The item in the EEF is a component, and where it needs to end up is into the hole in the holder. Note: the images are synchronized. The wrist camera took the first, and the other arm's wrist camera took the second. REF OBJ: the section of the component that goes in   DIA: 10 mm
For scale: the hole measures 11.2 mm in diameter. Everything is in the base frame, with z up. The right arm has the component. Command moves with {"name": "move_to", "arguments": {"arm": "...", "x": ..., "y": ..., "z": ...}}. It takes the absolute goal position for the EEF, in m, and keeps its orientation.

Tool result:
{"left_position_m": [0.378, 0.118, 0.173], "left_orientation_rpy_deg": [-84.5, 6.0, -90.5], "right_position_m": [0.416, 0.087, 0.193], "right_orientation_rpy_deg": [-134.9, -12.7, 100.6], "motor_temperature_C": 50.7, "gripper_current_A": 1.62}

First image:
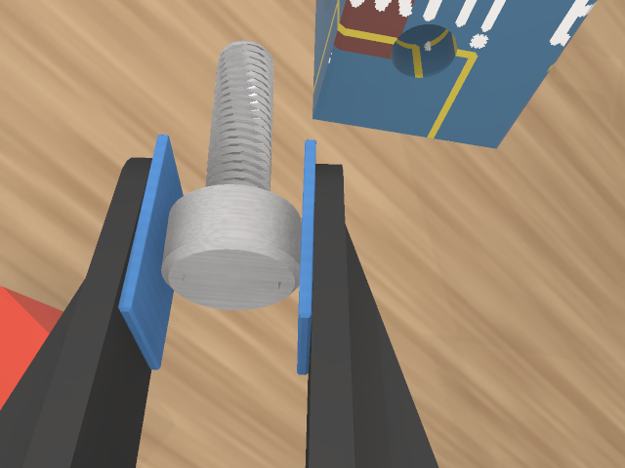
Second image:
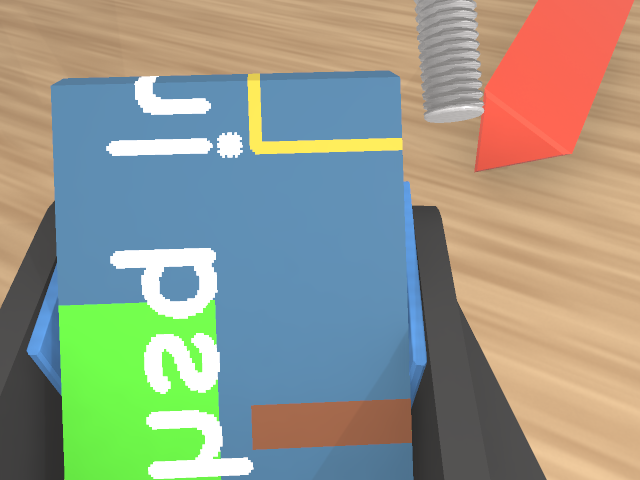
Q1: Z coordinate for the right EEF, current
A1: 0.193
